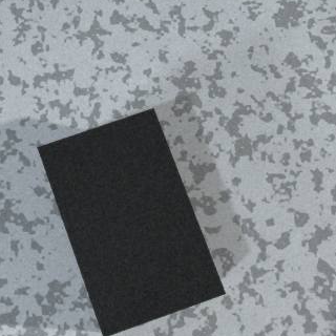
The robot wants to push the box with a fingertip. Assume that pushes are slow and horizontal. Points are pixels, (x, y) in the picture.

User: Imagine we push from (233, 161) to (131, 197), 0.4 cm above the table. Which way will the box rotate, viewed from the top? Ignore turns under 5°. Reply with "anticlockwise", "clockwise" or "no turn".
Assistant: anticlockwise
